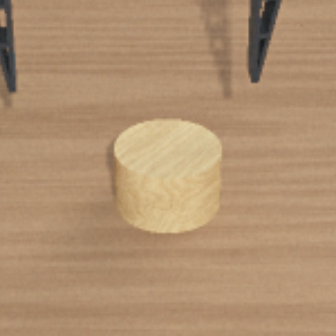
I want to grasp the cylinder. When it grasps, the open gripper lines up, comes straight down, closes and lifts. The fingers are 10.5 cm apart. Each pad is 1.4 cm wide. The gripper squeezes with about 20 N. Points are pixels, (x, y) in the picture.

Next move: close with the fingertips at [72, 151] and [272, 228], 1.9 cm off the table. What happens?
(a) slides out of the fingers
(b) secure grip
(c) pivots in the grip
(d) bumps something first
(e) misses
b
